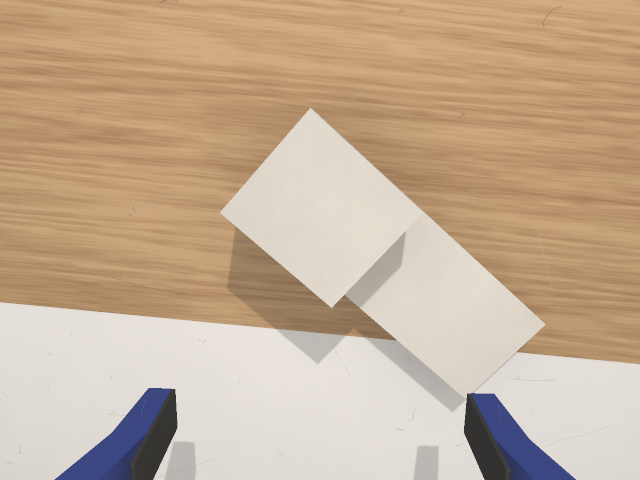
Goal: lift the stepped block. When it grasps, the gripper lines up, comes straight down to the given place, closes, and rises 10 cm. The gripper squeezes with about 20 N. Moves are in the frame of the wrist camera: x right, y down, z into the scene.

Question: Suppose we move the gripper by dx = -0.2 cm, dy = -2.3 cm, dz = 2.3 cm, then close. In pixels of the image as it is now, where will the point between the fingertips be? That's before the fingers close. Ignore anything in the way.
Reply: [313, 320]

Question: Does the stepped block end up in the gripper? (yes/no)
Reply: no

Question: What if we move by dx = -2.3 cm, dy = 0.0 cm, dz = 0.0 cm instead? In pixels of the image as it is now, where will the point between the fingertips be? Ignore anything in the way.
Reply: [242, 410]

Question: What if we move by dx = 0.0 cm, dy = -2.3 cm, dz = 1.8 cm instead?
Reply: [319, 323]

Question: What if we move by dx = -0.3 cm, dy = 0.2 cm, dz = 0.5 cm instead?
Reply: [310, 411]
